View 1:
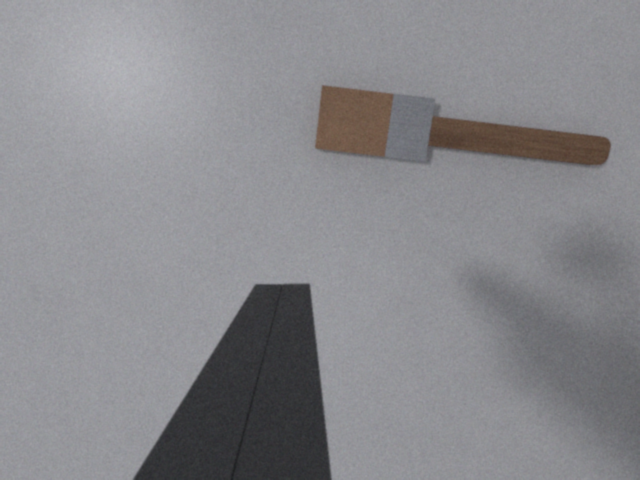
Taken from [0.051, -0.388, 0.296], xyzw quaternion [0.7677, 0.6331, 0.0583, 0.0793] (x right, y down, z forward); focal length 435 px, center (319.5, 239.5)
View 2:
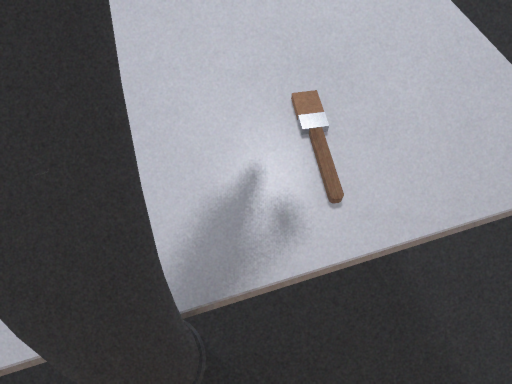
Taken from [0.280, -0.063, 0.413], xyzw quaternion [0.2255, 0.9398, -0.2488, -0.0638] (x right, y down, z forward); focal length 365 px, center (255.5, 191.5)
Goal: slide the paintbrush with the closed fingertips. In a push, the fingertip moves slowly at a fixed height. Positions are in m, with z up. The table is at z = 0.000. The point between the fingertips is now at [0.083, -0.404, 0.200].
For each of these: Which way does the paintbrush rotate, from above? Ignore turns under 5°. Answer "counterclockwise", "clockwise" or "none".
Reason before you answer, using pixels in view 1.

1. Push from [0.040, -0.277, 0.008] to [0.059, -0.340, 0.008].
Center of mass: [436, 132]
Path: [493, 101] to [399, 151]
Looking along the push, its line passes 0.001 m right of the center of mass.
That leaves almost no lever to turn it.
Answer: none
